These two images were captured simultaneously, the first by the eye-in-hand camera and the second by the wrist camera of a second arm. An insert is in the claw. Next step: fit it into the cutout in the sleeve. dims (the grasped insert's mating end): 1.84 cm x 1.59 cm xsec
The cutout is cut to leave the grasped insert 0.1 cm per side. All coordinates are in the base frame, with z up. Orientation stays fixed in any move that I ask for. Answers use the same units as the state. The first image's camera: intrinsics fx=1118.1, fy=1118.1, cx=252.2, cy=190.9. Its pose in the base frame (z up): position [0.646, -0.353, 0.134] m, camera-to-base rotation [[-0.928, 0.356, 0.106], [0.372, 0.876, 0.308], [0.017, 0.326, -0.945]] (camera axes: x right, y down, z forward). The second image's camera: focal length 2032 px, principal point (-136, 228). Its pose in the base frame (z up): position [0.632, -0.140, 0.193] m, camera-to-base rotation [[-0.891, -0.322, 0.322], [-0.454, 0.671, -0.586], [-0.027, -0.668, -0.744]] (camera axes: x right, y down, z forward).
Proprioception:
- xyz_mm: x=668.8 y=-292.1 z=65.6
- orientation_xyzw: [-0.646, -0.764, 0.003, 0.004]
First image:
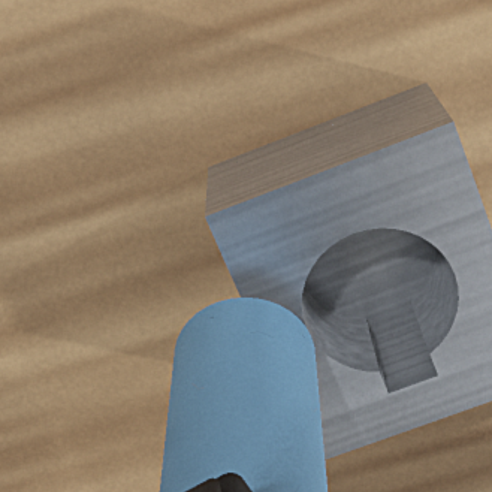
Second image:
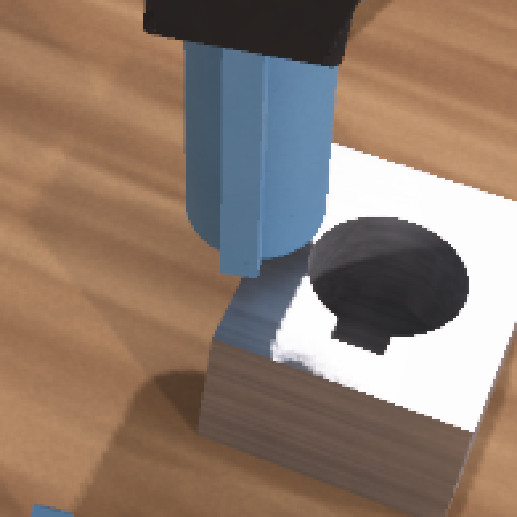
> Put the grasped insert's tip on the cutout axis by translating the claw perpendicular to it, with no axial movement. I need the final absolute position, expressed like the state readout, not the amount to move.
x=652.5 y=-291.1 z=65.6

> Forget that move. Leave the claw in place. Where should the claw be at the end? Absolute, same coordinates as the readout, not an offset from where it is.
x=668.8 y=-292.1 z=65.6
